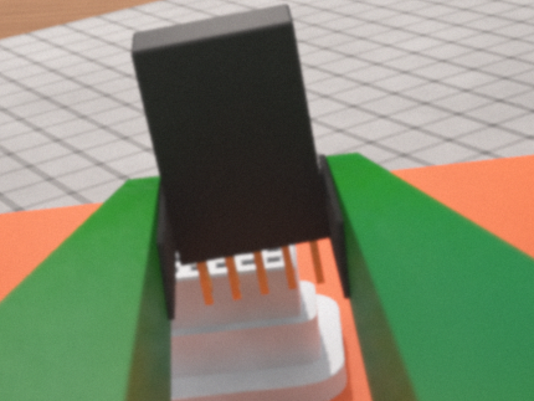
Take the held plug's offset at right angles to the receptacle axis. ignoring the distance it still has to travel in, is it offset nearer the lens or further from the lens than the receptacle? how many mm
nearer the lens, 16.7 mm

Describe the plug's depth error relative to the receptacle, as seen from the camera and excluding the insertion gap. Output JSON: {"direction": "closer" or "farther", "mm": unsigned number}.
{"direction": "closer", "mm": 16.7}

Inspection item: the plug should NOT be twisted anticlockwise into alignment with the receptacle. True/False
True

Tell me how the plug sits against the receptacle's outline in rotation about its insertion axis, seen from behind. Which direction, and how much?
Counterclockwise, 3.2 degrees

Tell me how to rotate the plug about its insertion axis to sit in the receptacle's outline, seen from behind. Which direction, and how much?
Clockwise, 3.2 degrees

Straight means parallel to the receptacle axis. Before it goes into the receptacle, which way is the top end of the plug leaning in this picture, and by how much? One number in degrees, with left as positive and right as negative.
3.6°

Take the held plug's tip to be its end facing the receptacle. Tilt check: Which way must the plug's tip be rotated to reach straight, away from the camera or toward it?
The tip must be rotated 2.2° toward the camera.

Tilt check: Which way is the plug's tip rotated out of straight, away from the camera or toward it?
The tip is rotated 2.2° away from the camera.

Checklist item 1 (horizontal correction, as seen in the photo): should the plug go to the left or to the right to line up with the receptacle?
Left
